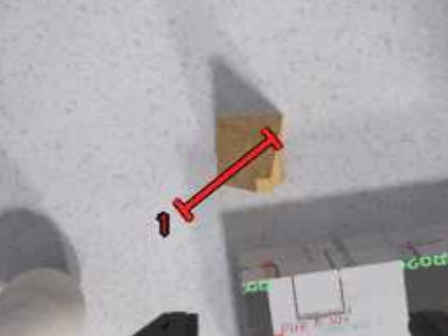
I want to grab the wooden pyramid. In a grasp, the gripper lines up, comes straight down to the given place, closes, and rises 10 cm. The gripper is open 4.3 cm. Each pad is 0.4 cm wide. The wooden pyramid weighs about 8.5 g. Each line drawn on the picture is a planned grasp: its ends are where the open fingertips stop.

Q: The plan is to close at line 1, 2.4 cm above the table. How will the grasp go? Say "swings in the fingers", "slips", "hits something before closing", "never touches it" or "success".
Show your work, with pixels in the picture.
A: Open fingertips: [183, 210] and [271, 138]
Way in: clear.
The fingers overlap it by 1.8 cm from their tips.
They meet a corner or a slope.
That's too steep for friction to hold.
Answer: slips
